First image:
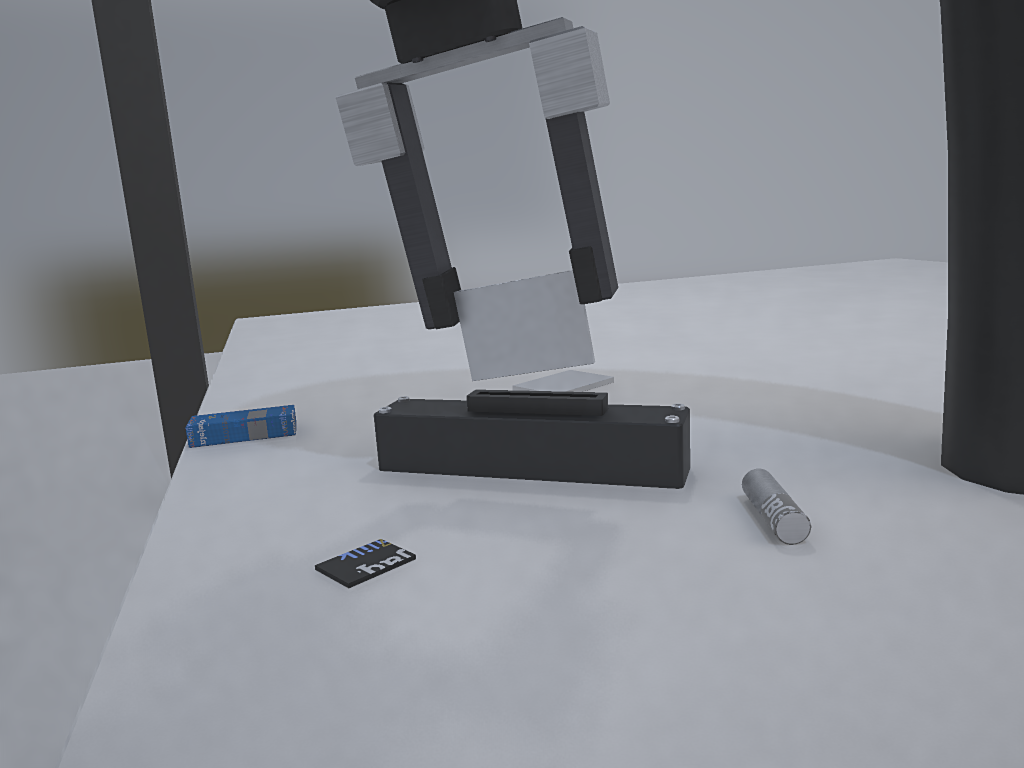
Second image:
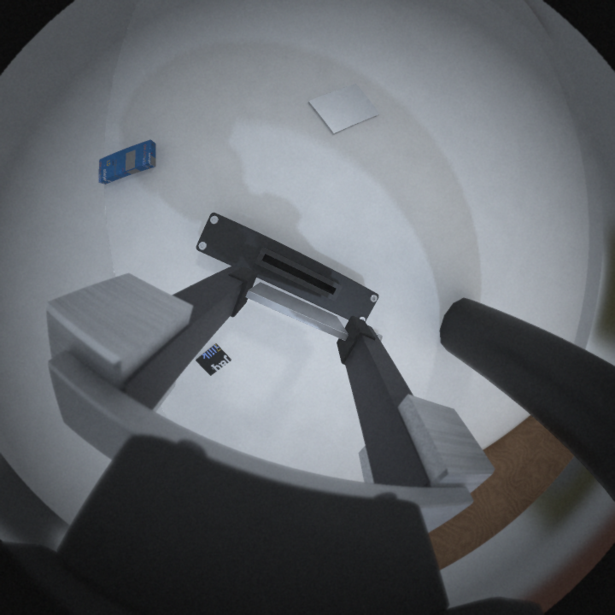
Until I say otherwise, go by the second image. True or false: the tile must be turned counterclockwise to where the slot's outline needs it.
False

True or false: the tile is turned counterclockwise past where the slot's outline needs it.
True

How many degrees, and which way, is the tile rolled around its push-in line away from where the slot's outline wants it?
2° counterclockwise.

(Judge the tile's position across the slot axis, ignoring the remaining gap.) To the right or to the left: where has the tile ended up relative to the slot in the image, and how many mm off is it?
To the left, 4.2 mm

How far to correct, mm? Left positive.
-4.2 mm

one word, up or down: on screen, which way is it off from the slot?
down

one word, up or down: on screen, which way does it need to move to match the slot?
up

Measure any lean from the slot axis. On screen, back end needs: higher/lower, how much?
Lower, 4°

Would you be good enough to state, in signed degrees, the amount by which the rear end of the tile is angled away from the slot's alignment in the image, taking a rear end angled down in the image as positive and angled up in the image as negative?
-4°

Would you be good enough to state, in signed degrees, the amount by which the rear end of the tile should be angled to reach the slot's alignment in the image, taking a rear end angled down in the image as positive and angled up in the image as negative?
+4°

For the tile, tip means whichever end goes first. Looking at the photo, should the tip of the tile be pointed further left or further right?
It should be pointed further left.
